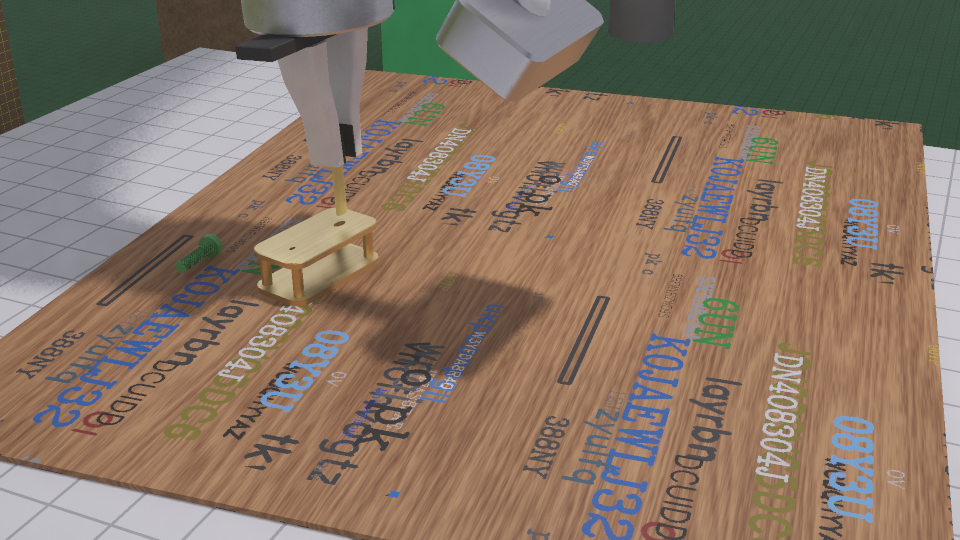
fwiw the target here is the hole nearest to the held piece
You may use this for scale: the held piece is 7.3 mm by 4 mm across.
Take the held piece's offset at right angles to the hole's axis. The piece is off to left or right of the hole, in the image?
Right

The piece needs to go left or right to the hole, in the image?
Left

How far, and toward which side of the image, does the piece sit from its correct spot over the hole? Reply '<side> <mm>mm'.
right 1.4mm

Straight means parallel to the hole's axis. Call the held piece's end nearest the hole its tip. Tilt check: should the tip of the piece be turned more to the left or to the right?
left

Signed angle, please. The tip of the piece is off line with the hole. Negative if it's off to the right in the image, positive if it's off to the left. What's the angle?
-2°
